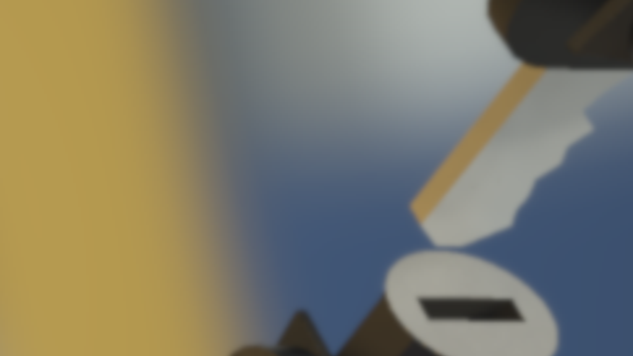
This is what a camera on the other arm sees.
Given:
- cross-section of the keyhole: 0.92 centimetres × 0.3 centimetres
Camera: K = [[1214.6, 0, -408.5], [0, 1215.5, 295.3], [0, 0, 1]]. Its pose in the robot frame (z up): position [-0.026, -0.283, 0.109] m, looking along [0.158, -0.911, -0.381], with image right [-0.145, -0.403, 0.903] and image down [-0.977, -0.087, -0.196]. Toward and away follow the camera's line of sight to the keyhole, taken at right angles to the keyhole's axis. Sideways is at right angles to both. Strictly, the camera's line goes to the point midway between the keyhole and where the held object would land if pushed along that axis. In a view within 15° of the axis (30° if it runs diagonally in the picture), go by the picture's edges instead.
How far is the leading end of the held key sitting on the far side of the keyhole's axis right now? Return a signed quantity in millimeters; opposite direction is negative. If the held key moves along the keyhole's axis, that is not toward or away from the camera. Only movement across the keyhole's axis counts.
7
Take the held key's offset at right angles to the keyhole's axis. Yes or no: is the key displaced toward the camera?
No
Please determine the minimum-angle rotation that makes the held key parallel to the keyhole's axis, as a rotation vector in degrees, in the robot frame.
[0, 1, -1]
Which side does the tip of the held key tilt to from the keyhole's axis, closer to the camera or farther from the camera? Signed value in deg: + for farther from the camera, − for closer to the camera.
1
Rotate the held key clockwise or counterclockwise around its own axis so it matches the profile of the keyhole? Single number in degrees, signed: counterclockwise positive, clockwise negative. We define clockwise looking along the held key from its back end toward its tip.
-1
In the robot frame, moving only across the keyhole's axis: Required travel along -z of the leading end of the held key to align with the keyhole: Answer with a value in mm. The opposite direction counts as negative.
0
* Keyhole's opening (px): [470, 309]
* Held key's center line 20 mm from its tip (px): [572, 83]
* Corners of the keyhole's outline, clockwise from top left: [414, 296], [511, 298], [526, 322], [427, 321]
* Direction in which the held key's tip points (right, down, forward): [0.00, 0.62, 0.79]
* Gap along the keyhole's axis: 1 mm
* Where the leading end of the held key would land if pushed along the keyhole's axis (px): [439, 241]
